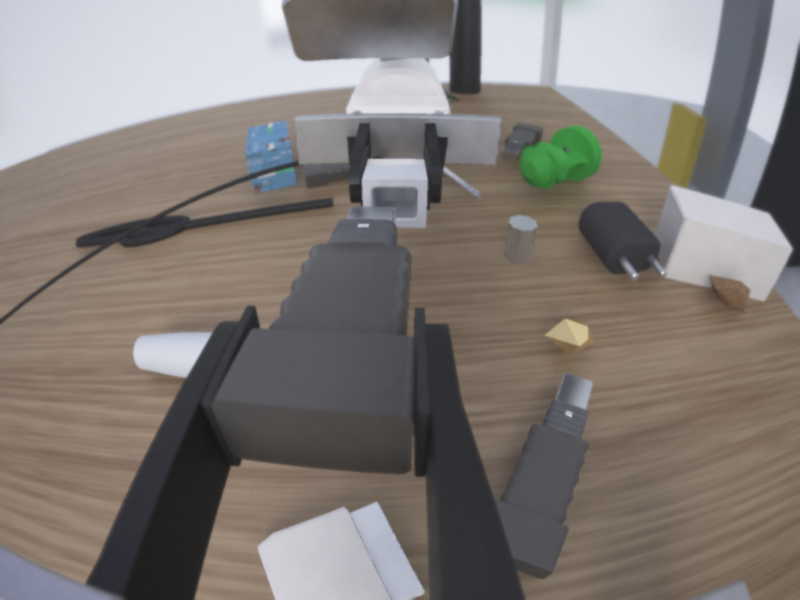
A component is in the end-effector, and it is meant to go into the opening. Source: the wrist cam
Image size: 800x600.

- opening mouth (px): [394, 203]
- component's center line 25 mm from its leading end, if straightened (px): [366, 265]

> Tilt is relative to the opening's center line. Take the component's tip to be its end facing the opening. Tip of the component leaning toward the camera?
No

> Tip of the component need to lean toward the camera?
Yes

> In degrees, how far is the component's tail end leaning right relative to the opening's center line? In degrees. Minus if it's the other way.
-2.8

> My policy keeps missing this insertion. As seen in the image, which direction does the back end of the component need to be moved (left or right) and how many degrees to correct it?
Right, 2.8 degrees

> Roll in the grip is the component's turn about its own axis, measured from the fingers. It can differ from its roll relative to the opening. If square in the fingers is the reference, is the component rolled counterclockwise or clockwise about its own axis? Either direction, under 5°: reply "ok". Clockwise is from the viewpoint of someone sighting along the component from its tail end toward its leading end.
ok
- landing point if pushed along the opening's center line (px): [376, 203]
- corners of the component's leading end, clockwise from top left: [351, 206], [395, 206], [395, 234], [353, 233]
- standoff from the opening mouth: 12.8 mm

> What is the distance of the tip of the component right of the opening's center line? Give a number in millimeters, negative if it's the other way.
-5.5

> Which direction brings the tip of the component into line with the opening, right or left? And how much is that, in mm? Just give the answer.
5.5 mm right
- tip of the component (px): [373, 220]
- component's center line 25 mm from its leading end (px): [361, 262]
